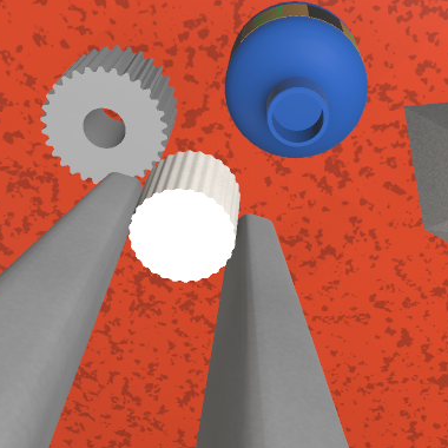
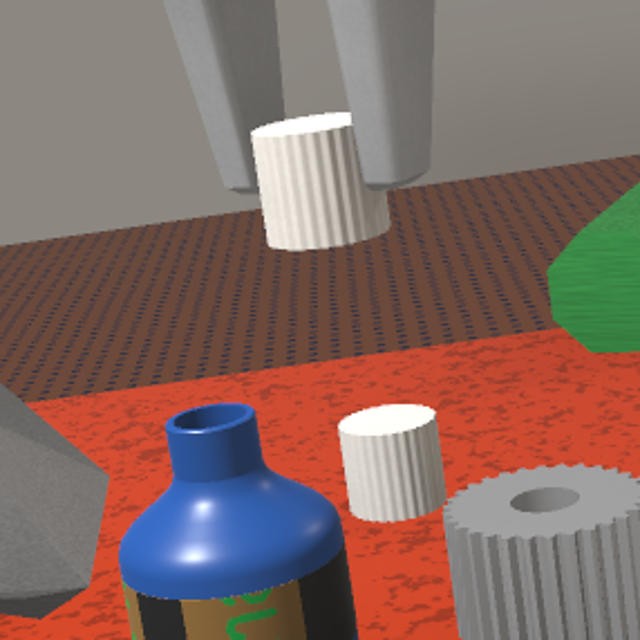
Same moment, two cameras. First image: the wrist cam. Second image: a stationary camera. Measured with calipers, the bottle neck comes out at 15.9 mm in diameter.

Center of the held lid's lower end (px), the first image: [192, 195]
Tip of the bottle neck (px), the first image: [297, 118]
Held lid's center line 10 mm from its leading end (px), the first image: [187, 215]
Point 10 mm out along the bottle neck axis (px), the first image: [298, 132]
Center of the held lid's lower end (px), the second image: [329, 235]
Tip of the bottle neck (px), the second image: [210, 416]
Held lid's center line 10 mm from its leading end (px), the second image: [320, 177]
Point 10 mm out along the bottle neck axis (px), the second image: [200, 361]
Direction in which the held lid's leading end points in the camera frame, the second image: [0.14, 0.96, 0.23]
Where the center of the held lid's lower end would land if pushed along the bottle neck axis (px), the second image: [352, 393]
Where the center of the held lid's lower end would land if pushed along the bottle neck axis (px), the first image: [204, 147]
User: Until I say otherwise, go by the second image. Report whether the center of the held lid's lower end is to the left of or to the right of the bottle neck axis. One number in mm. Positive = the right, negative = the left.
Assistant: 25.0
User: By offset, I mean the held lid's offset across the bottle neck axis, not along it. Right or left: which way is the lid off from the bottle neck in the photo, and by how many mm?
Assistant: Right, 25.0 mm
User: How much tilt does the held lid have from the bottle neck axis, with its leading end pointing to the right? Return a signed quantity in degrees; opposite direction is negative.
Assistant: 0
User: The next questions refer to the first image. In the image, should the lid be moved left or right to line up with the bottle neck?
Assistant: Right
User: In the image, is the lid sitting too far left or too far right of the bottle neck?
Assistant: Left
